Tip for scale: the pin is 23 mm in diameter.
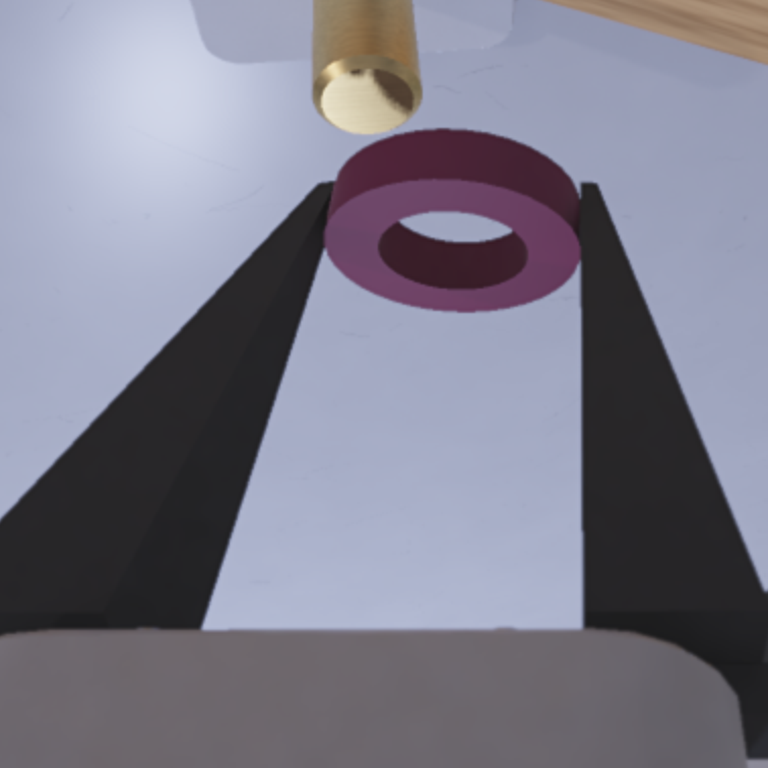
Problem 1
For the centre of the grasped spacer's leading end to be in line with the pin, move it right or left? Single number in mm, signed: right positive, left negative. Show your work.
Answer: Leading end at x=458, y=203, pin at x=368, y=102
Gap along the axis ≈ 24.3 mm
Pushed straight on, it lands at x=447, y=120
Its miss has a component of 76.9 px right
Scale that way ≈ 4.71 px/mm
Offset = 76.9 / 4.71 = 16.3 mm
Answer: -16.3

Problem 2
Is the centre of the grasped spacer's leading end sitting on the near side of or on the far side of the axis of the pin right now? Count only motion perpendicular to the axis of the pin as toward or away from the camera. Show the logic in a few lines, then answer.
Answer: Leading end at x=458, y=203, pin at x=368, y=102
Gap along the axis ≈ 24.3 mm
Pushed straight on, it lands at x=447, y=120
Its miss has a component of 24.2 px to the far side
Scale that way ≈ 3.33 px/mm
Offset = 24.2 / 3.33 = 7.3 mm
Answer: Far side

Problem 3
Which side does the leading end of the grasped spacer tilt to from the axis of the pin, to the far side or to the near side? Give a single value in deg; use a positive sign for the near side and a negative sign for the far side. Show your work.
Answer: If it were straight, the grasped spacer would be seen about 50° from end-on
It's seen about 56° from end-on
Its back end leans 56 - 50 = 6° to the far side, so its leading end points to the near side
Answer: 6
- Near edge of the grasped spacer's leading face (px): x=453, y=127
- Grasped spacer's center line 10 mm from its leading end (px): x=454, y=246
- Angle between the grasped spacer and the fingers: 21°
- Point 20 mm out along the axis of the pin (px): x=372, y=172
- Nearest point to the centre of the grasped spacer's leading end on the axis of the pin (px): x=372, y=188
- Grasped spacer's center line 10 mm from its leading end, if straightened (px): x=464, y=243
